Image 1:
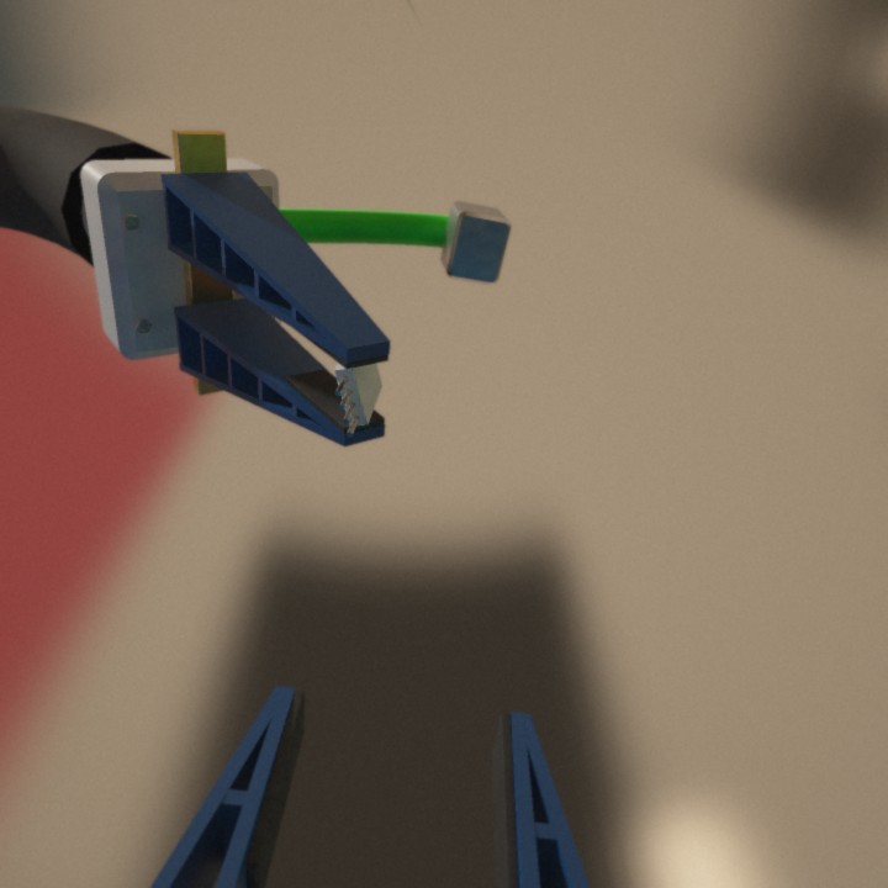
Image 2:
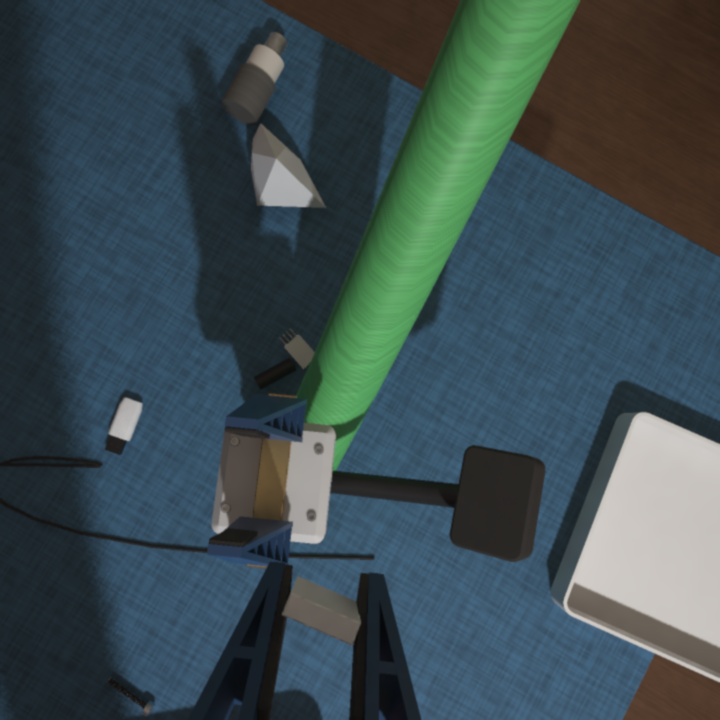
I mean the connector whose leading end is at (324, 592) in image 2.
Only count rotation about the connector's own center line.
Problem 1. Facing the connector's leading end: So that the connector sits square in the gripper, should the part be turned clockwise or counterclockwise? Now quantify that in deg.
Clockwise, 16 degrees
